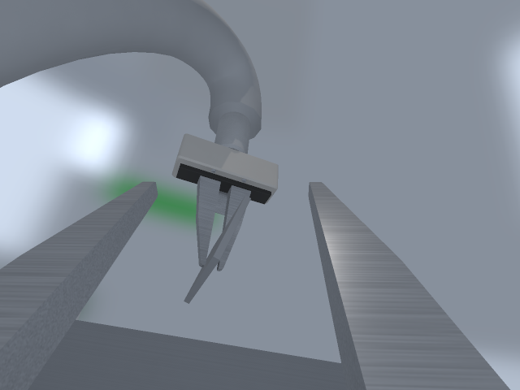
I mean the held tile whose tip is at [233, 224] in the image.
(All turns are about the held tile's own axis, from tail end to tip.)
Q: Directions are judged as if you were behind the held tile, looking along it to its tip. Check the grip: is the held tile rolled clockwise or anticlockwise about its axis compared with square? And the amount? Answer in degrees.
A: 17° anticlockwise
